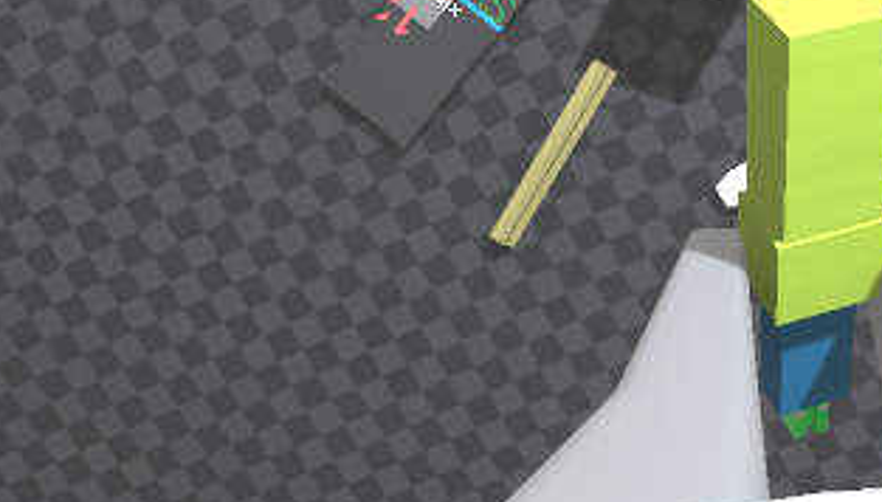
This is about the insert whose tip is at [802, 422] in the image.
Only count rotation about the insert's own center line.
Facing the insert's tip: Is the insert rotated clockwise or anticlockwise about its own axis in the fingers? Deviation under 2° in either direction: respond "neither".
Clockwise
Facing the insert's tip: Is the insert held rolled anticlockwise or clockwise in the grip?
Clockwise
